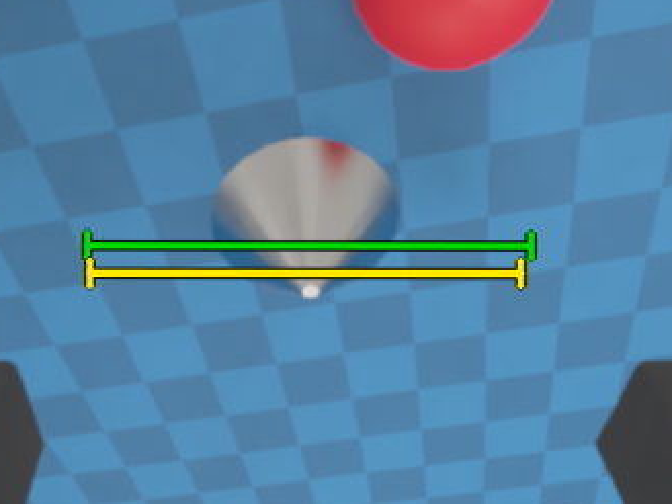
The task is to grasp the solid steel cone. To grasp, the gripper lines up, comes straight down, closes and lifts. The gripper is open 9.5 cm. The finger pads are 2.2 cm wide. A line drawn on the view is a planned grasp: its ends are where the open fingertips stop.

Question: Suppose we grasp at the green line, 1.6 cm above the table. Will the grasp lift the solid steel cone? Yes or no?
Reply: No
